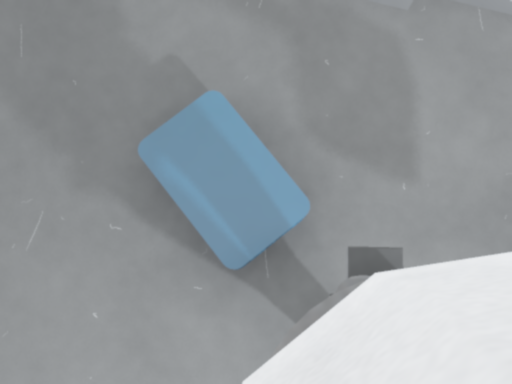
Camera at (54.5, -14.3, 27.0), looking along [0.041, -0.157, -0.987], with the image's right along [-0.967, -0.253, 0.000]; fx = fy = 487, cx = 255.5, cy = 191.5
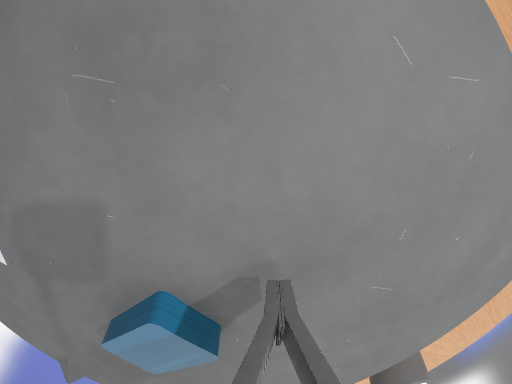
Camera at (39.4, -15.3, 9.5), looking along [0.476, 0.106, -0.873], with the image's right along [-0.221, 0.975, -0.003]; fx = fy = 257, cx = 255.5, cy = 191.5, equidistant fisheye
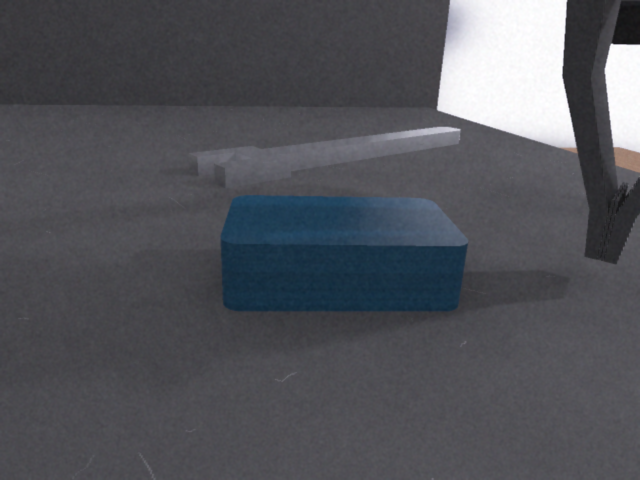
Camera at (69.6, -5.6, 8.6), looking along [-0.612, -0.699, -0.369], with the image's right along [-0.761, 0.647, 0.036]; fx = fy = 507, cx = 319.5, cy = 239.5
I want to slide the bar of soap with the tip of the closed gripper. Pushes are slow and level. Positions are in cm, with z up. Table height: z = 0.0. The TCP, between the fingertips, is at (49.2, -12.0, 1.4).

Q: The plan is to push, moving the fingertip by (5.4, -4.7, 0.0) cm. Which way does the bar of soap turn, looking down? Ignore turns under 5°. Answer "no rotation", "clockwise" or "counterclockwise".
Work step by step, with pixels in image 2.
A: The push goes from (277, 293) to (180, 330).
In image 2, it goes mostly left.
The center of mass is at (157, 339).
The push's line passes through the center of mass.
Pushing left, through the center of mass, slides it with almost no turn.
Answer: no rotation

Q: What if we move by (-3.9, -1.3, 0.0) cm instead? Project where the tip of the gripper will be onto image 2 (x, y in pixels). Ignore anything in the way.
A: (274, 227)
